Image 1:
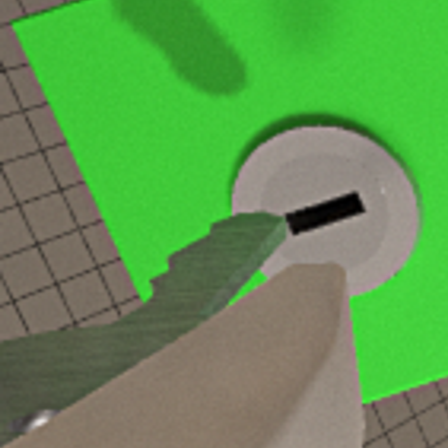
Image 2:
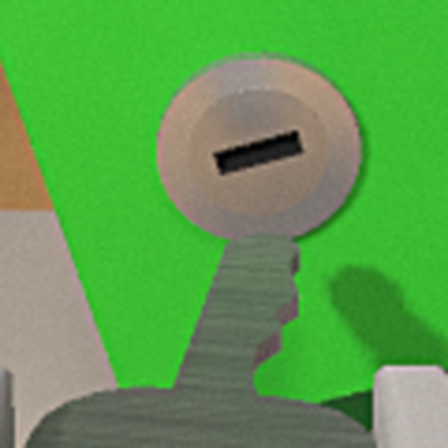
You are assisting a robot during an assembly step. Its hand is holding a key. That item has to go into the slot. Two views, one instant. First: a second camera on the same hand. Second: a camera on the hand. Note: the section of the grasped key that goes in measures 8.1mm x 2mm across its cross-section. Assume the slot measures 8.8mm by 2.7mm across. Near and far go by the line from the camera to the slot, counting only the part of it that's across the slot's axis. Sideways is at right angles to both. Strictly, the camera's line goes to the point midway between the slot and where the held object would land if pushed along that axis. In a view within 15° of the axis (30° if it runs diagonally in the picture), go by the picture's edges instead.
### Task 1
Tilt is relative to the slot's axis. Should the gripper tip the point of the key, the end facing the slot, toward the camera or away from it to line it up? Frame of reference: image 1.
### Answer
Toward the camera

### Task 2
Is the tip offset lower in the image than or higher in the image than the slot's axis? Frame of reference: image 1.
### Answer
higher

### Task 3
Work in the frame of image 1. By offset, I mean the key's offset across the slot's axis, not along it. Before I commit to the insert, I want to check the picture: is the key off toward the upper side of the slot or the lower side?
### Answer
It's off toward the upper side in the picture.

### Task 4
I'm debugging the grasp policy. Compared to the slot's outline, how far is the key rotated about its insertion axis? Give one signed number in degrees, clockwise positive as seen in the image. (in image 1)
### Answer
16.4°

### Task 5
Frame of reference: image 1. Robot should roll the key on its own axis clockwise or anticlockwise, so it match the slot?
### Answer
anticlockwise

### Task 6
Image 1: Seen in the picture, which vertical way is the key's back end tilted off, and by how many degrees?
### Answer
Down, 8.3°

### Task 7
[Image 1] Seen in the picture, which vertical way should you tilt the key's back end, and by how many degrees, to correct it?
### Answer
Up, 8.3°
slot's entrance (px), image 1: (325, 213)
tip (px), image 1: (252, 221)
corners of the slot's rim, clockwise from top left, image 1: (283, 214), (357, 190), (366, 212), (293, 236)
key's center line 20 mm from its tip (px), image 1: (190, 285)
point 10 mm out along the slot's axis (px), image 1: (284, 234)
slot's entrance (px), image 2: (258, 152)
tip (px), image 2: (273, 243)
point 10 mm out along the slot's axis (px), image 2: (262, 197)
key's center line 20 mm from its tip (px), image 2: (244, 335)
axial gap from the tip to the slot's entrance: 14.3 mm
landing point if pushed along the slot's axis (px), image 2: (267, 176)
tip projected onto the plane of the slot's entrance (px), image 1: (313, 191)

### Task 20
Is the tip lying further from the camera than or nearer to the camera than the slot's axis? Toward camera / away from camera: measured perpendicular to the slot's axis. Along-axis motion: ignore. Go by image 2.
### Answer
further

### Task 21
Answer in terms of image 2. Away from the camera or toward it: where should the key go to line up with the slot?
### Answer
Toward it
